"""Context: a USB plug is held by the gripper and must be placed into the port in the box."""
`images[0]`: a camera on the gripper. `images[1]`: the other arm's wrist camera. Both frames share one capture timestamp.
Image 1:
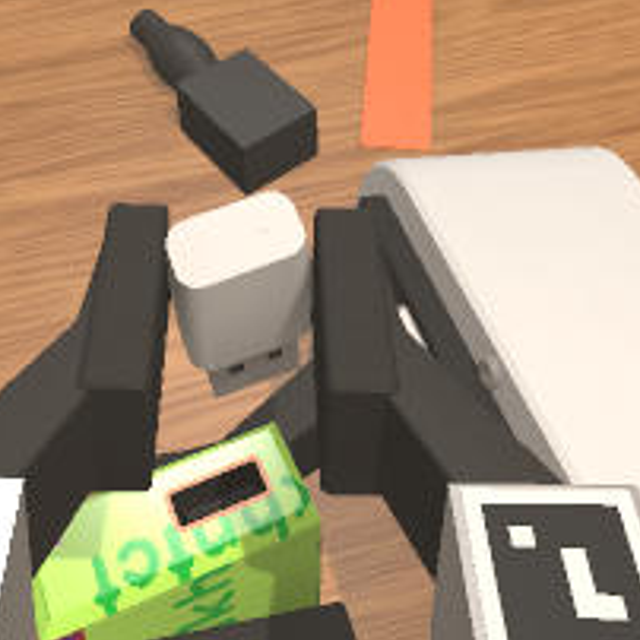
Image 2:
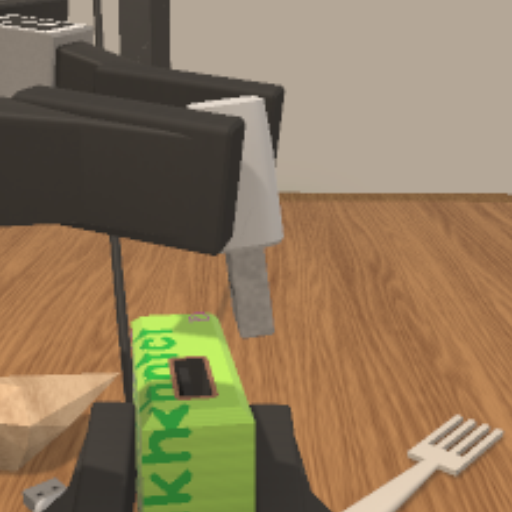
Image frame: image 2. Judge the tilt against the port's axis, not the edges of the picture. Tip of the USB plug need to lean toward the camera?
No
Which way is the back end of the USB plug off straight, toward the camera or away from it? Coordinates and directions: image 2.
Away from the camera, by 5°.
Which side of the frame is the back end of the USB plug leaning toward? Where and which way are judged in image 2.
Left
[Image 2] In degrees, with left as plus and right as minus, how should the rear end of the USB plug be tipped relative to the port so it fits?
-8°
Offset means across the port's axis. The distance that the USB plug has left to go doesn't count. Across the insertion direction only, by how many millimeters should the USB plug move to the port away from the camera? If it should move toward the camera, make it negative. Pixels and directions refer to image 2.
+7.2 mm
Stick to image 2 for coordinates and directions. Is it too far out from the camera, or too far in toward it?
Too far in toward the camera, 7.2 mm.
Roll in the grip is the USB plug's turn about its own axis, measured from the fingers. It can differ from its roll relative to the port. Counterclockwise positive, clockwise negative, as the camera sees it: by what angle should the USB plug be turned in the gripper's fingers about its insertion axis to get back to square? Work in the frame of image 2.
-20°
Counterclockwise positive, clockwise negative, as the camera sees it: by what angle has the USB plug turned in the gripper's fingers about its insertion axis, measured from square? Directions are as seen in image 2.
20°
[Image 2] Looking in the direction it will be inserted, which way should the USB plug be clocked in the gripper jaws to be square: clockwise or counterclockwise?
Clockwise
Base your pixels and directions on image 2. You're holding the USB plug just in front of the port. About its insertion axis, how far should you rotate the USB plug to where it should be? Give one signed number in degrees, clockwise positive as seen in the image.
-4°
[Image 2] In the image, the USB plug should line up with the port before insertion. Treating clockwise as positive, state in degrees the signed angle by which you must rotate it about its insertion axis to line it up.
-4°
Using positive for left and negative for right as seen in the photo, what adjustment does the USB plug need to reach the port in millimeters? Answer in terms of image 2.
+8.6 mm
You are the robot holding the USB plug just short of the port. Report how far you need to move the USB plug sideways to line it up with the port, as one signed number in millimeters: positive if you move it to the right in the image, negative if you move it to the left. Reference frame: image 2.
-8.6 mm
